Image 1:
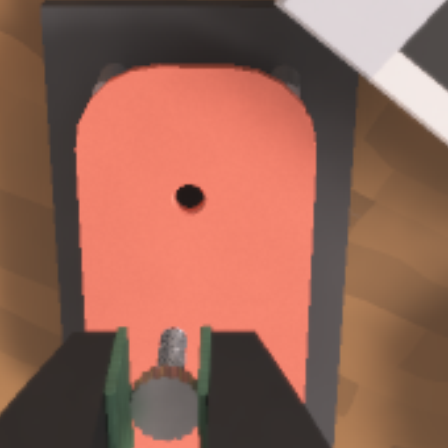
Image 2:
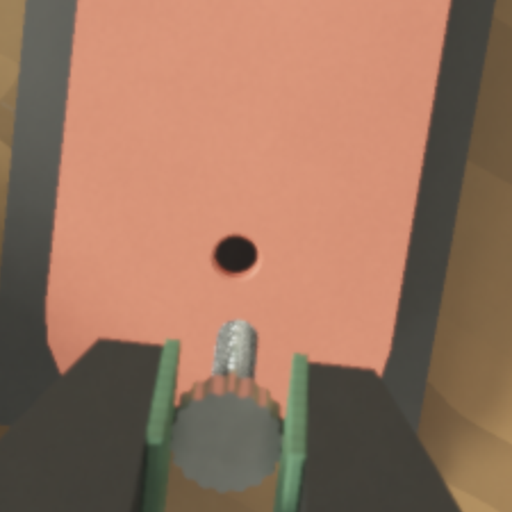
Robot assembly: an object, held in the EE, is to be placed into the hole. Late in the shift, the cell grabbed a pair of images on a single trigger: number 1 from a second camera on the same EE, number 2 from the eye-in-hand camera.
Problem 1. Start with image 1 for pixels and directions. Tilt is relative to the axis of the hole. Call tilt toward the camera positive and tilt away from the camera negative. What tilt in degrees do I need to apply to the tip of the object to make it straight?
+5°
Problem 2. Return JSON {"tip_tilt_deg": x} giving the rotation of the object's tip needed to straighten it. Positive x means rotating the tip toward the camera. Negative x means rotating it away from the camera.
{"tip_tilt_deg": 5}
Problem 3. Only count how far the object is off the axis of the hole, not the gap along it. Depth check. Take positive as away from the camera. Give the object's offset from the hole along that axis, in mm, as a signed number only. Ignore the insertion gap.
+5.0
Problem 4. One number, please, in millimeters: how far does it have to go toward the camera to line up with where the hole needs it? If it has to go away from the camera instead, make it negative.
+5.0 mm
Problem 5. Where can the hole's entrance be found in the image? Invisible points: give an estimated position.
(188, 199)
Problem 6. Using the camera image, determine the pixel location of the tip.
(173, 338)
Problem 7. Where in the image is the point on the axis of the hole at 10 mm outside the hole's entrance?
(184, 225)
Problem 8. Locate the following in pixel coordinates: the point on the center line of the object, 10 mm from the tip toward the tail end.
(169, 373)
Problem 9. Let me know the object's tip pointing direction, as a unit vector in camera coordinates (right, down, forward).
[0.08, -0.37, 0.92]
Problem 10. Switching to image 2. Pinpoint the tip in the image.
(237, 337)
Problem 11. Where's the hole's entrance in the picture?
(236, 257)
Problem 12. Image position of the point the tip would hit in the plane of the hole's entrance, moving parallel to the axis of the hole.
(238, 215)
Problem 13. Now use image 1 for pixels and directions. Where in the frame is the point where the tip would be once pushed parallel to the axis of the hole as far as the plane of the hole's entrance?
(191, 226)
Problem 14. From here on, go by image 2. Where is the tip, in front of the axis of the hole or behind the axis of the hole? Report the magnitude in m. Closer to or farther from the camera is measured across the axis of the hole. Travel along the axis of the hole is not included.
in front, 0.0052 m
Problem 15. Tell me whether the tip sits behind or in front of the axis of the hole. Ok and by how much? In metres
in front, 0.0052 m
